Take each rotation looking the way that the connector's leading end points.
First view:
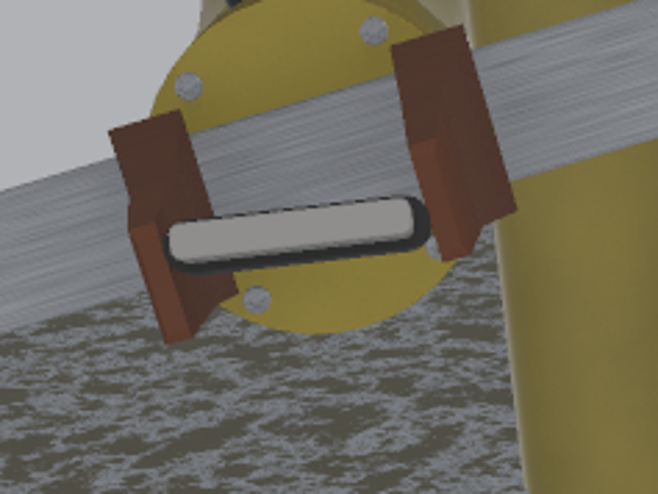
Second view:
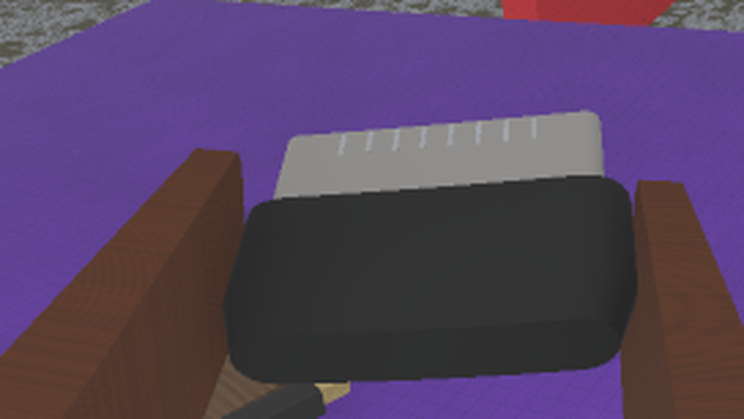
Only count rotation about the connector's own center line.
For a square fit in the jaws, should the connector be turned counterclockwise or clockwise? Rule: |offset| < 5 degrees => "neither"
clockwise
